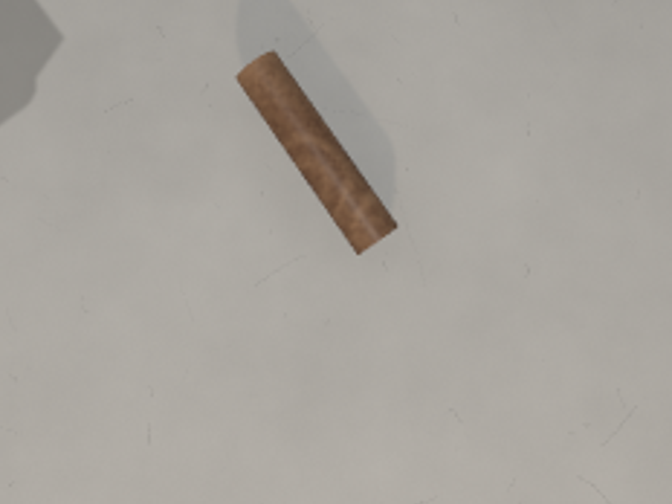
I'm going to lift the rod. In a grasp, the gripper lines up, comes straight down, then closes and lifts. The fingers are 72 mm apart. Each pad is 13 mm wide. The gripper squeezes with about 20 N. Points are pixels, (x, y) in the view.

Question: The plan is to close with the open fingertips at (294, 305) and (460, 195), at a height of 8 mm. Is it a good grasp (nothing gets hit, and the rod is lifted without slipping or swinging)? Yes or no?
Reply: Yes
